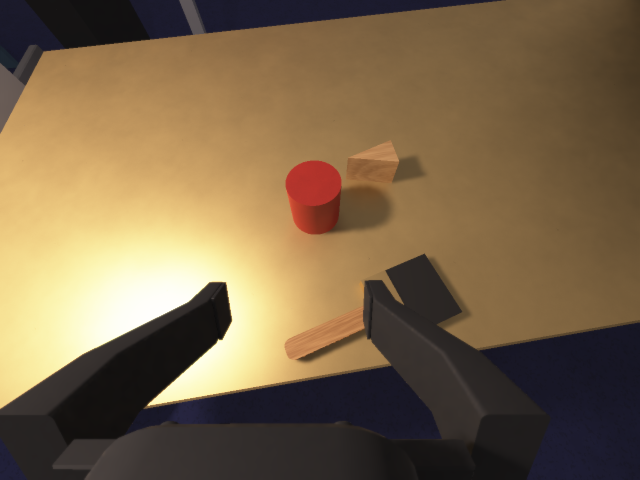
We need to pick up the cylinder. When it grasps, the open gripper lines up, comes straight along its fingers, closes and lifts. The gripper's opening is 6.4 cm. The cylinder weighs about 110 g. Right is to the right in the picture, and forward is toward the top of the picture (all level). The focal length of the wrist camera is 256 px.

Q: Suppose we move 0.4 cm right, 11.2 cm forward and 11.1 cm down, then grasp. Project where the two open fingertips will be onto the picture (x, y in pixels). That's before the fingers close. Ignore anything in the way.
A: (285, 217) and (346, 216)

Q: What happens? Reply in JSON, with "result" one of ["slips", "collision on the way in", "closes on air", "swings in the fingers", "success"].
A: {"result": "success"}
